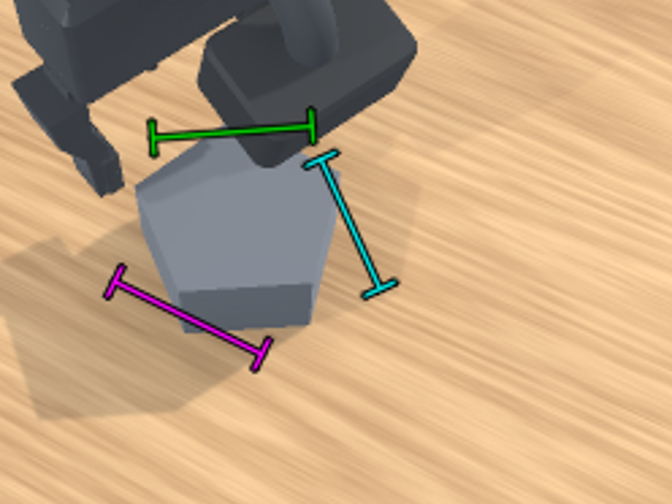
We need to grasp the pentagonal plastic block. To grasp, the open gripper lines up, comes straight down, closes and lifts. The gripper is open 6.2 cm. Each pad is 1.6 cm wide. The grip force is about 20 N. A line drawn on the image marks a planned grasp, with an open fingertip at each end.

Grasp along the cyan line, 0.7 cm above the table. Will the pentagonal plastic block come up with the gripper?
No.
